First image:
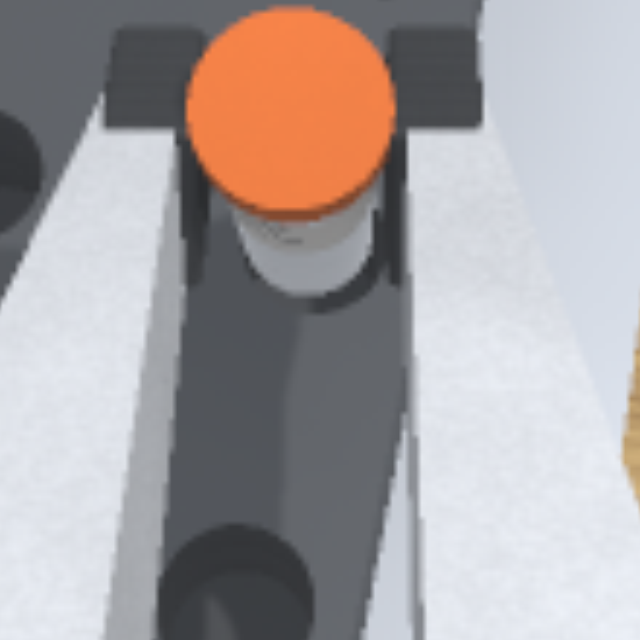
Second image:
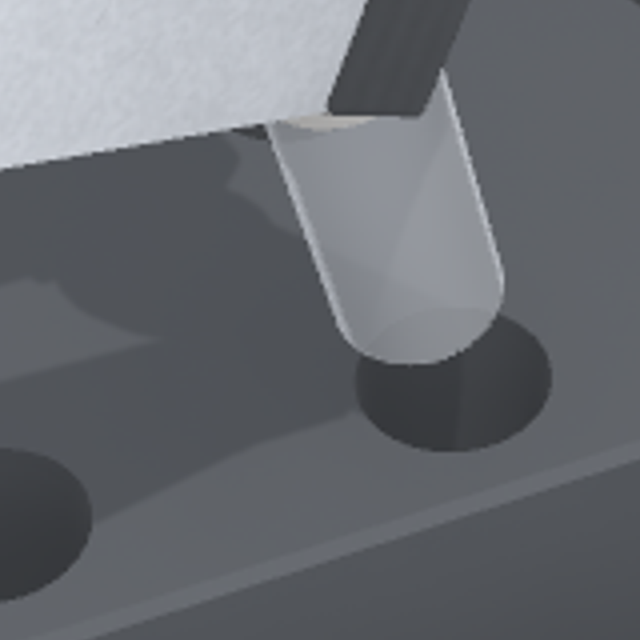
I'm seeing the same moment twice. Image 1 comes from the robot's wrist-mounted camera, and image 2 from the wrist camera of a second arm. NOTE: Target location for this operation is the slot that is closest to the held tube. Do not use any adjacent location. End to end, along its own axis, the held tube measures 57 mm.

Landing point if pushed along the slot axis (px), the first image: (307, 260)
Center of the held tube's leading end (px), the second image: (422, 303)
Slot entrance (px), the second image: (453, 378)
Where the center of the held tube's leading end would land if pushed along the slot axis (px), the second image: (427, 382)
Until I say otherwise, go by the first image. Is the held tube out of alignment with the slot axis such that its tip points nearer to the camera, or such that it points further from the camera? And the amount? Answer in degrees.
10.1 degrees further
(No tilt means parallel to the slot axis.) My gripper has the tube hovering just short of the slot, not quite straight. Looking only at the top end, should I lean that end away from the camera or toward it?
Away from the camera.
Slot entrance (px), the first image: (315, 243)
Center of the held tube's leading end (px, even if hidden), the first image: (308, 231)
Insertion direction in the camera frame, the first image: [-0.02, 0.47, 0.88]
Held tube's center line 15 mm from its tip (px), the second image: (381, 178)
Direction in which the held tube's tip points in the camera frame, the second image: [0.19, 0.54, 0.82]
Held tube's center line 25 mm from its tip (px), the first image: (301, 186)
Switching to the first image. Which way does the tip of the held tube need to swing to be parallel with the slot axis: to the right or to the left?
Left
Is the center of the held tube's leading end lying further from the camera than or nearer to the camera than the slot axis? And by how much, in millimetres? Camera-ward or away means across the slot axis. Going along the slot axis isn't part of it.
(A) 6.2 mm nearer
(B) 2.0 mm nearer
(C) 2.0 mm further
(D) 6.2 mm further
B
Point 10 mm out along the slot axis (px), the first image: (316, 211)
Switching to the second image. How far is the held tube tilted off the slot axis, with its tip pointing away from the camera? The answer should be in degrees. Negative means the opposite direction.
+3.6
